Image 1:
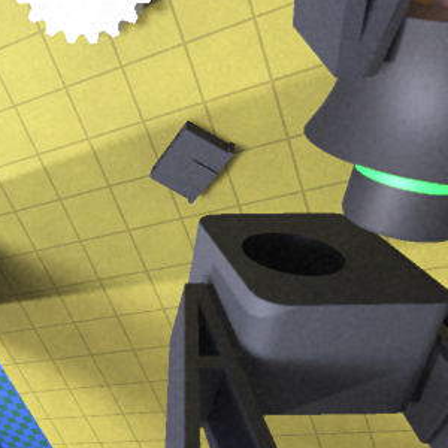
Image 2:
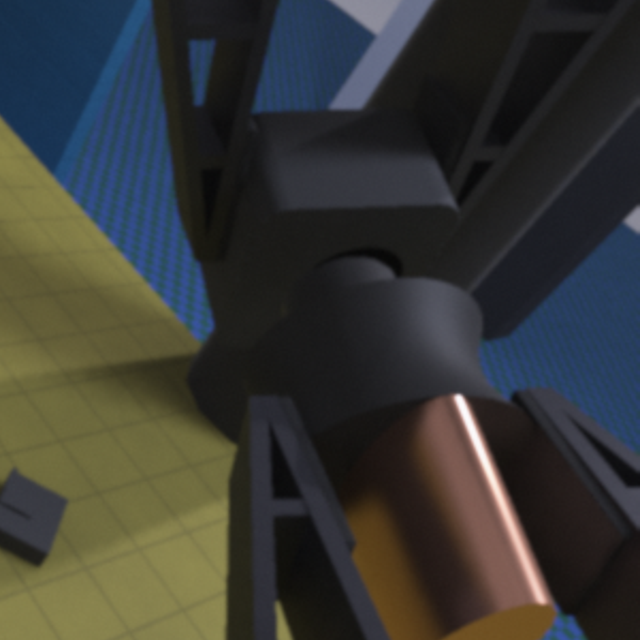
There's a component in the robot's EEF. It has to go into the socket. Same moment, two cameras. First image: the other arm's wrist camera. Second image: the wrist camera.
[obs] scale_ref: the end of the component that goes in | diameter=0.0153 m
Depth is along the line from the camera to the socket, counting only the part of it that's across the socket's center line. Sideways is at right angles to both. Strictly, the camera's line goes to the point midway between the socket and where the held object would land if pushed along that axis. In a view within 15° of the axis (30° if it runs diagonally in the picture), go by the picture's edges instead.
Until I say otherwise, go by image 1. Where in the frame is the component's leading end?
(398, 219)
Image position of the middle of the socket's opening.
(292, 252)
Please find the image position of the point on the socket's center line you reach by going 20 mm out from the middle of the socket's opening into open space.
(322, 134)
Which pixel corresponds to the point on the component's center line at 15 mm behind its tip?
(437, 116)
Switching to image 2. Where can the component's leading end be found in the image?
(336, 294)
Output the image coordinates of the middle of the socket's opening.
(349, 282)
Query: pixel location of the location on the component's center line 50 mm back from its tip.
(456, 633)
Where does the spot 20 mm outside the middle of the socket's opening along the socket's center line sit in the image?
(386, 388)
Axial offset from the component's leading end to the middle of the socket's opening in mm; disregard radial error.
11 mm
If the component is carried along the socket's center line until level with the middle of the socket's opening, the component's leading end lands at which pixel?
(317, 237)
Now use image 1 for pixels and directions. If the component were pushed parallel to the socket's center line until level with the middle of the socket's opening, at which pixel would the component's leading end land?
(377, 283)
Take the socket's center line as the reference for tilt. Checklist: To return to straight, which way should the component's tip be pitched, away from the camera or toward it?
The tip should be pitched 2° toward the camera.
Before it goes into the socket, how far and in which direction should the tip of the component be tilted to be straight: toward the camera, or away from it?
2° toward the camera
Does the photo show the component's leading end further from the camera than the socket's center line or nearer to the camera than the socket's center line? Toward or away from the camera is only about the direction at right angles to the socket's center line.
nearer
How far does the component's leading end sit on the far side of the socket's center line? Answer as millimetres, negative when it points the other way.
-4
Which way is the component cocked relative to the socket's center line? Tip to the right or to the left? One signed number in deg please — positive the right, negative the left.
-2
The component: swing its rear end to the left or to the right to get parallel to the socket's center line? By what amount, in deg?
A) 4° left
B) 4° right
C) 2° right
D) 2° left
D
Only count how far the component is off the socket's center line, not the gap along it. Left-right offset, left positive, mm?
-13 mm
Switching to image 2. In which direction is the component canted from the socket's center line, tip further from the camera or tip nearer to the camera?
further
